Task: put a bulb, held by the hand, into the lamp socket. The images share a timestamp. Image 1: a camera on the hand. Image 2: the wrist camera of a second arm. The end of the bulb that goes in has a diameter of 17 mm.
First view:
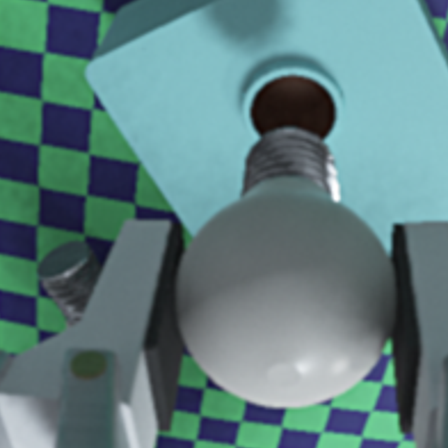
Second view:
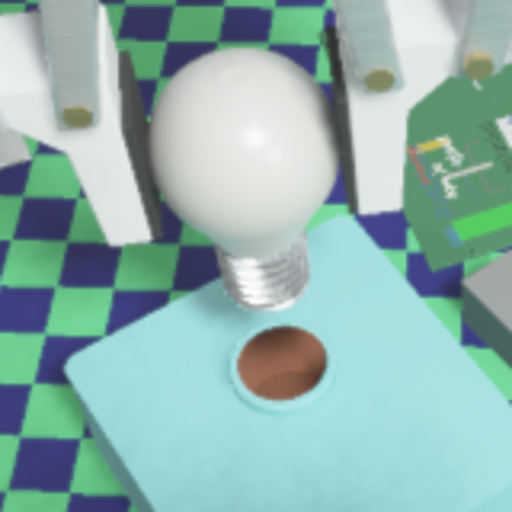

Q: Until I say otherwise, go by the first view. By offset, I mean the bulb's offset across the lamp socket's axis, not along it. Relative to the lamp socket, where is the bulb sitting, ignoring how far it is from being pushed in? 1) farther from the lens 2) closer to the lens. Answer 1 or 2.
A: 2
